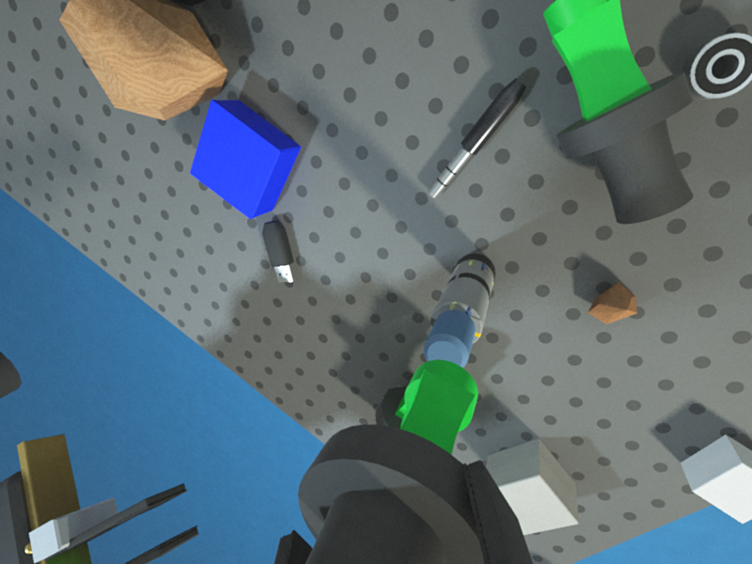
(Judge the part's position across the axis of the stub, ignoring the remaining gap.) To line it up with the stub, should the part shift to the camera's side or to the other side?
the other side
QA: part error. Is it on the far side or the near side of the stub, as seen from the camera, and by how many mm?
Near side, 3 mm
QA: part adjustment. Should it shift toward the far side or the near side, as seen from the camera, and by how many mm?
Far side, 3 mm
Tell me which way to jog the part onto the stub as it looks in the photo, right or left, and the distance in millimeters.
Left, 4 millimeters
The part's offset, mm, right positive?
4 mm
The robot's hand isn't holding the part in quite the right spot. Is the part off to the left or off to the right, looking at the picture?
It's off to the right.
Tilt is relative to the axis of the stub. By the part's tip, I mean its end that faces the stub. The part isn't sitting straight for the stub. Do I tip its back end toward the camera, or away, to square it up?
Toward
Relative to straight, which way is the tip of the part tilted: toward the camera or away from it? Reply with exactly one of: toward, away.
toward
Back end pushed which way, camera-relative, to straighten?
Toward the camera.
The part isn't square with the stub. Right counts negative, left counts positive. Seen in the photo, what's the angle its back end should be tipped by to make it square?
-2°
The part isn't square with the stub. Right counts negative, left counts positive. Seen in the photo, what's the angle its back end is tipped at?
2°
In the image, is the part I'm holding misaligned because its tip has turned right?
Yes
